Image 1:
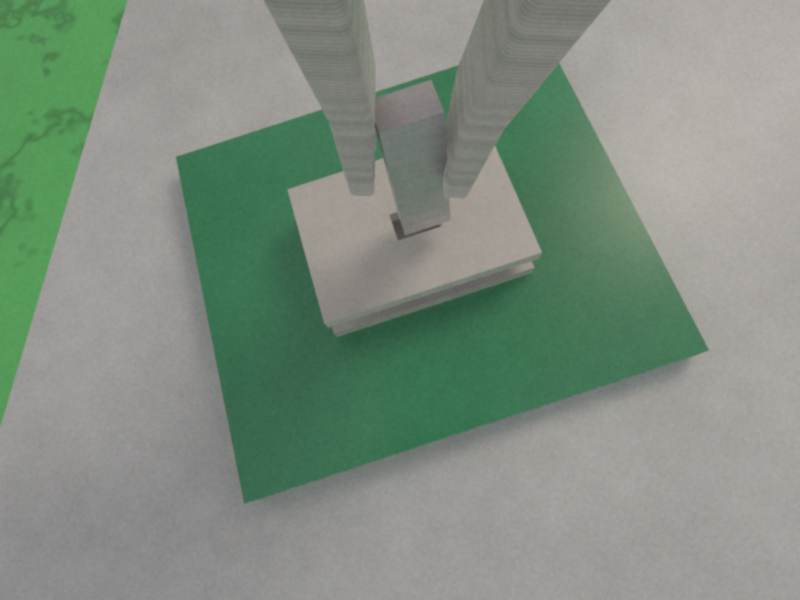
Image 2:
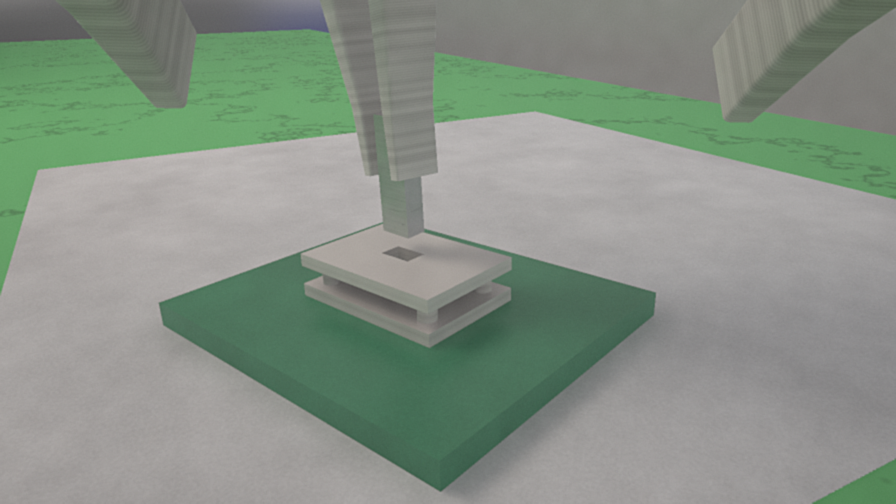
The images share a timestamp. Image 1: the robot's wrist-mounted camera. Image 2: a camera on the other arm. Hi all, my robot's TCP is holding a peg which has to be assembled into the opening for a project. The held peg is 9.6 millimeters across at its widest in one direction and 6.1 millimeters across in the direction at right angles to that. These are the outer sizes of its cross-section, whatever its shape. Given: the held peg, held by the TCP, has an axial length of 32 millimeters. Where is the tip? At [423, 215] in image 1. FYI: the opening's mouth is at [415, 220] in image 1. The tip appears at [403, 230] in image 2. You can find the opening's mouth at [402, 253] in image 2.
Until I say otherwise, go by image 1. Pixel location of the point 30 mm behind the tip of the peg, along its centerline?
[406, 114]
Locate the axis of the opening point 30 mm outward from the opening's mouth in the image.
[404, 135]
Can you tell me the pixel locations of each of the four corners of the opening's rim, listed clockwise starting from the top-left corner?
[389, 214], [432, 200], [442, 226], [397, 240]
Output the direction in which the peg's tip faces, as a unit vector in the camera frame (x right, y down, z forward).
[0.12, 0.33, 0.94]
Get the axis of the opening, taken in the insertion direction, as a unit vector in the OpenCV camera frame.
[0.09, 0.29, 0.95]
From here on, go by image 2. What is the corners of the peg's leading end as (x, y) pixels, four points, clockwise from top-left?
[383, 230], [399, 223], [424, 231], [408, 238]
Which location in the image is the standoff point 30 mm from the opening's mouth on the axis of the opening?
[397, 143]
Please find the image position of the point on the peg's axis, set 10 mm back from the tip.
[401, 195]
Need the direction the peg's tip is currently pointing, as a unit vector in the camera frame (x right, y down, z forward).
[0.04, 0.91, 0.42]
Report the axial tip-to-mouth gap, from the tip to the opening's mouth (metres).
0.0056 m
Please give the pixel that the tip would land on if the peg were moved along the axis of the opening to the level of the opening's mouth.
[404, 250]
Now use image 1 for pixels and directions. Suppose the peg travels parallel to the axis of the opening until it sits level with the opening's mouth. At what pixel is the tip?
[424, 227]
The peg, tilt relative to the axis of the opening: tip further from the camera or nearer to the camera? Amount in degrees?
nearer, 3°
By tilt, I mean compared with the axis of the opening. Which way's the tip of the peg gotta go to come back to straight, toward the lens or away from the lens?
Away
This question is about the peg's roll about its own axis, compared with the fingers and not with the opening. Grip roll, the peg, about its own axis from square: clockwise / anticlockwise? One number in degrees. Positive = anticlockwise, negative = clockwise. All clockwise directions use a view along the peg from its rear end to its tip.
16
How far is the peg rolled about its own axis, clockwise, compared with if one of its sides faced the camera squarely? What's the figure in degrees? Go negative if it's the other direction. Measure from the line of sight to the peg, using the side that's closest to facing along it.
-9
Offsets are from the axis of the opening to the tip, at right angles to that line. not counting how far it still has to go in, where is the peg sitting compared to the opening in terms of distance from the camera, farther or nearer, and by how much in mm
nearer, 1.8 mm
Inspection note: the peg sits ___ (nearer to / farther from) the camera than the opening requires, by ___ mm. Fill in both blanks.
Nearer to, 1.8 mm
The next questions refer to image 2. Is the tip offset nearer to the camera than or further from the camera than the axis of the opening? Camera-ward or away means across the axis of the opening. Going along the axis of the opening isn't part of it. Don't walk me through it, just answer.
further
